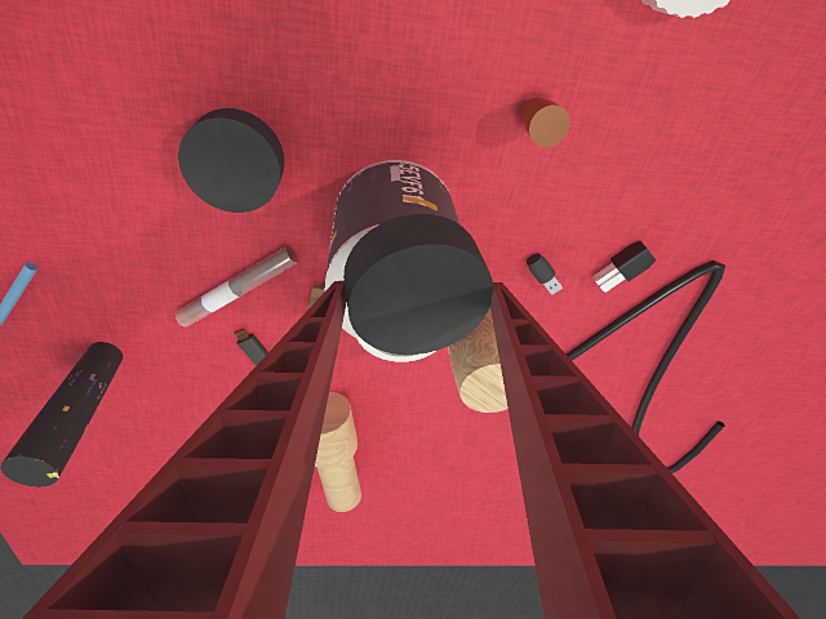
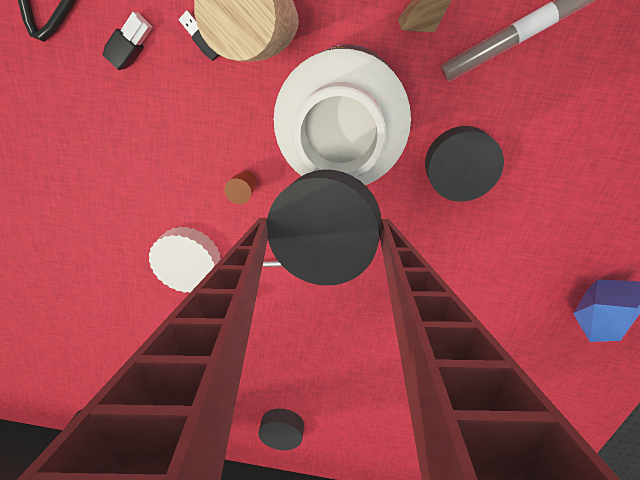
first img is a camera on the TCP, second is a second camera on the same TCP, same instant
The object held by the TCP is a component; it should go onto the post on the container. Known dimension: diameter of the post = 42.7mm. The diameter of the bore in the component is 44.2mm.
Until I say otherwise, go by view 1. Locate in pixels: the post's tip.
[403, 326]
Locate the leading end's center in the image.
[412, 272]
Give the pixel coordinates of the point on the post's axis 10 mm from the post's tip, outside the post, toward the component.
[404, 341]
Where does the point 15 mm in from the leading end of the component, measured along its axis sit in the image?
[421, 300]
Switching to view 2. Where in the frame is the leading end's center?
[328, 221]
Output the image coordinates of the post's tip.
[338, 136]
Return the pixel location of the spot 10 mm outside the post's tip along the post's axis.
[337, 142]
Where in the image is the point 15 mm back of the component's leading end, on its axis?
[321, 232]
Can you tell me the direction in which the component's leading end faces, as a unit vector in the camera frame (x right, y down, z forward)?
[0.21, -0.37, 0.91]
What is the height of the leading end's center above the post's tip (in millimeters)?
14.3 mm
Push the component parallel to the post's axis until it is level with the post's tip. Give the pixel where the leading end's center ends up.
[330, 209]
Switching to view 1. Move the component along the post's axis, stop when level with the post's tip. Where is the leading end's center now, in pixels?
[410, 252]
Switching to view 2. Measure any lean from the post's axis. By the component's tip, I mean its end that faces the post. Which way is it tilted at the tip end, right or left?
right
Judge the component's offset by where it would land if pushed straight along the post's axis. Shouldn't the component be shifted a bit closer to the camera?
Yes
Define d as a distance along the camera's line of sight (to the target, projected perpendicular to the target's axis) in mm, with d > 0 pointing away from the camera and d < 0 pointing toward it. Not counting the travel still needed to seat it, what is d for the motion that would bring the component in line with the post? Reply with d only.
-35.8
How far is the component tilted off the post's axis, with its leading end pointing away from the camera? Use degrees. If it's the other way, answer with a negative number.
5.2
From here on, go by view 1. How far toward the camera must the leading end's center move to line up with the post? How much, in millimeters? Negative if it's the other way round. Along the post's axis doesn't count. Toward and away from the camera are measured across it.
-35.5
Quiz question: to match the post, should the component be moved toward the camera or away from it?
Away from it
